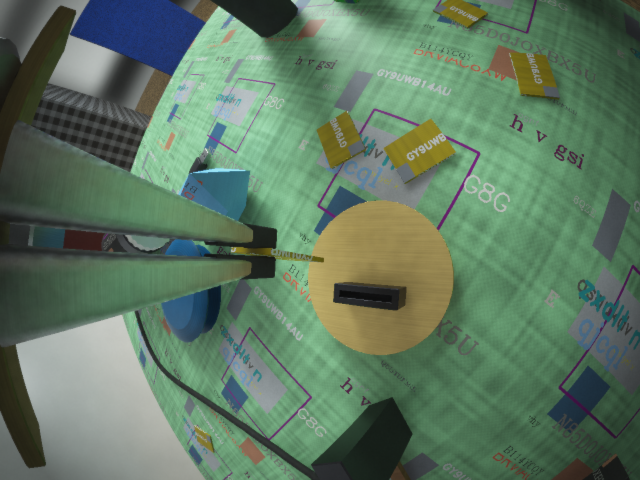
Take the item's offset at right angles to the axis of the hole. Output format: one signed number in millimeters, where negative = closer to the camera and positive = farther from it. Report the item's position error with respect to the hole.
26.1
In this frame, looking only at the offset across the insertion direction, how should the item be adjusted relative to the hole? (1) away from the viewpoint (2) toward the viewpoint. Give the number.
2
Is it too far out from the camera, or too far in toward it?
Too far out from the camera, 26.1 mm.
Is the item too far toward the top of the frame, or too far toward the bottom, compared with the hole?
Too far toward the top
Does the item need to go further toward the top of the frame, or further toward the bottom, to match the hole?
Further toward the bottom
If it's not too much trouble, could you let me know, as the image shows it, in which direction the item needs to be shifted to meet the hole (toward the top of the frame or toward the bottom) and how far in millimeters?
Toward the bottom of the frame, 18.4 mm
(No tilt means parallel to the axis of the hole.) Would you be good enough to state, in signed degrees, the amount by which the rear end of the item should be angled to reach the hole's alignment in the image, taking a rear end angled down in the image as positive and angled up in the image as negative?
+4°
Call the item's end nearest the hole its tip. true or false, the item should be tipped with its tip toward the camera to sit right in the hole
false
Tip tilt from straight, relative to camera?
3° toward the camera.
